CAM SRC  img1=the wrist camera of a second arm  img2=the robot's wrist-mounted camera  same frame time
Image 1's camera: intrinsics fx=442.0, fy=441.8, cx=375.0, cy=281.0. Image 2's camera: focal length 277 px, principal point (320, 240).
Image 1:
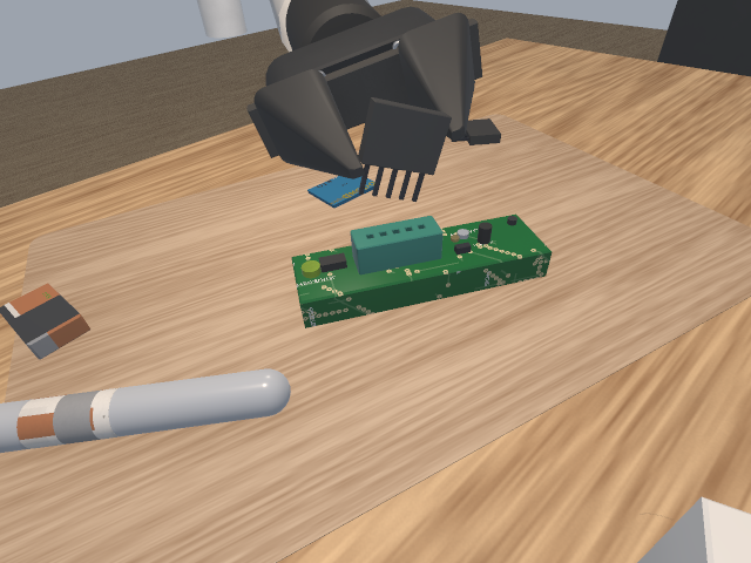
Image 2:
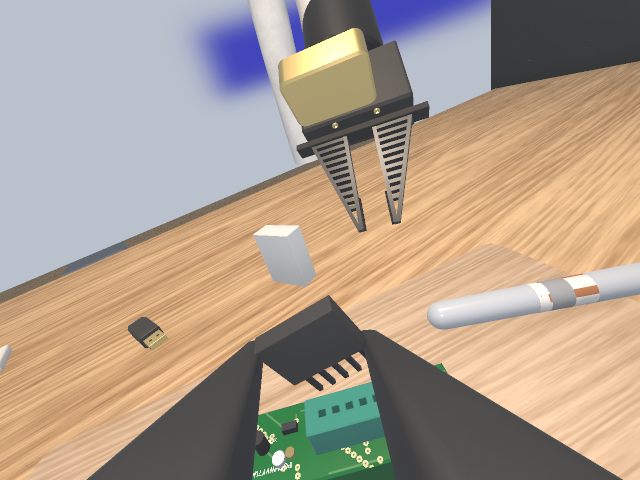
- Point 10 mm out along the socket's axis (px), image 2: (342, 387)
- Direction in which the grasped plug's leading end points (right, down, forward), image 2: [0.55, 0.69, 0.47]
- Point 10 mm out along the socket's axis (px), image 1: (395, 208)

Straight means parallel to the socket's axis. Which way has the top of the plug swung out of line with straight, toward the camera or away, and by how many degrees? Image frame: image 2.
Toward the camera, 2°

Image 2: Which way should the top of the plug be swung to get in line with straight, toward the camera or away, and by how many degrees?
Away from the camera, 2°
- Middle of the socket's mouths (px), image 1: (396, 231)
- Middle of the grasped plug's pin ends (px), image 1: (387, 197)
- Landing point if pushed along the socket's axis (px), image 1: (389, 232)
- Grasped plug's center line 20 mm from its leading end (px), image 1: (402, 141)
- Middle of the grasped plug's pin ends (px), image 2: (346, 375)
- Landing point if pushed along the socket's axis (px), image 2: (356, 402)
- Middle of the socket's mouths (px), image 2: (349, 404)
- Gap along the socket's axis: 15 mm
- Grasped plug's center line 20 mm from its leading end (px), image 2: (313, 345)
